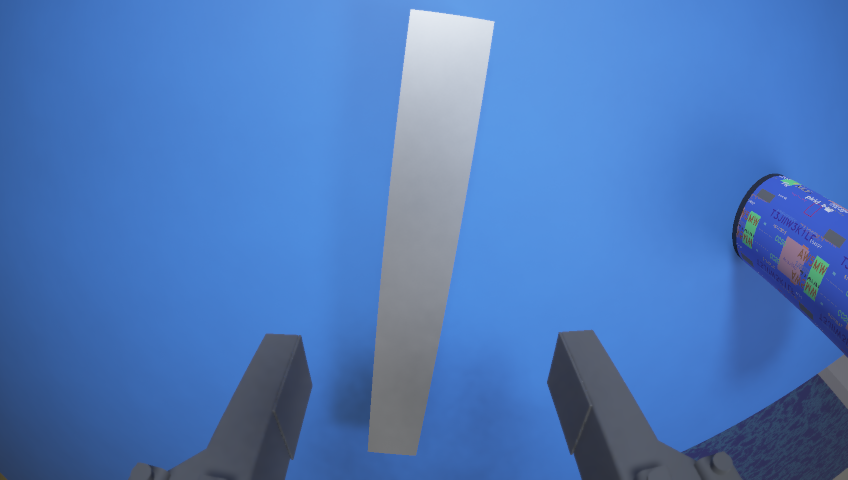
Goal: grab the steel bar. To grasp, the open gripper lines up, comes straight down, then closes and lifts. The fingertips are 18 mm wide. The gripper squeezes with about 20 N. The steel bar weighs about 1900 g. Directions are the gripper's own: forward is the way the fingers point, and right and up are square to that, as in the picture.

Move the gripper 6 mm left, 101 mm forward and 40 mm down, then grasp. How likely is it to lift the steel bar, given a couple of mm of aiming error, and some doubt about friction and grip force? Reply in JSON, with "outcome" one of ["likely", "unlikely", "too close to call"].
{"outcome": "too close to call"}
